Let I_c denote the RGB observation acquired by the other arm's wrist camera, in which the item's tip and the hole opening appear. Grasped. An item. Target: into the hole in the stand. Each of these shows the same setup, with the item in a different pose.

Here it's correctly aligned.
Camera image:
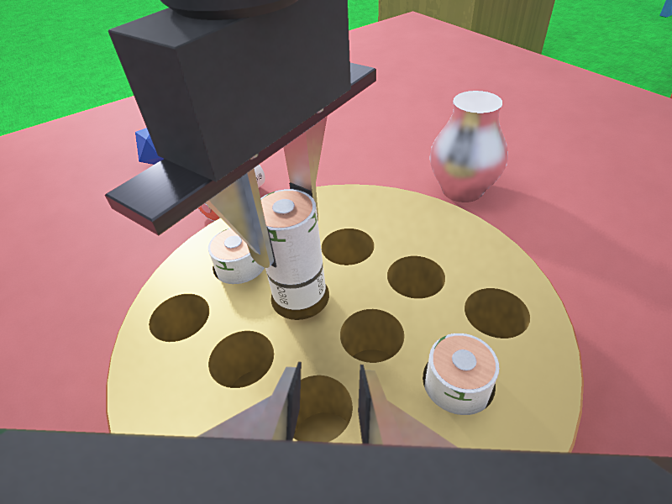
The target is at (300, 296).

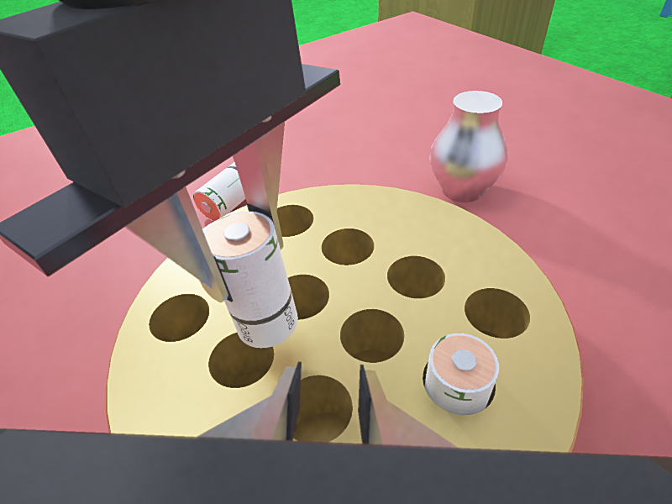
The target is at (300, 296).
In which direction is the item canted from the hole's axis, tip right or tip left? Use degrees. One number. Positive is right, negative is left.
2
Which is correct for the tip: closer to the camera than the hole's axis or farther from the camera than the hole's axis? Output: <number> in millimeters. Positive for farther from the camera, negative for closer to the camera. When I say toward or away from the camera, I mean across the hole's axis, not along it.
-23.2
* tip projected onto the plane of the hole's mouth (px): (273, 343)

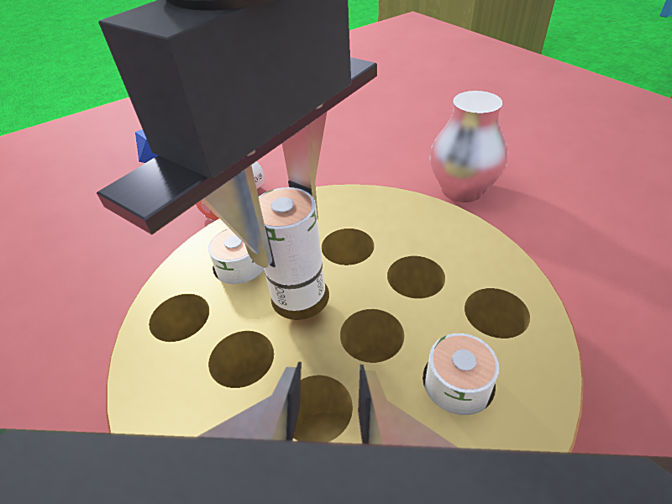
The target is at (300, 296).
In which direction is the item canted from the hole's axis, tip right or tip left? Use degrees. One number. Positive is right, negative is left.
0
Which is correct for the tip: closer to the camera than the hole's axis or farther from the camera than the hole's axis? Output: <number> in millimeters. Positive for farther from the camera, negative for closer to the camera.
-3.0
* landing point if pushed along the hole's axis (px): (300, 300)
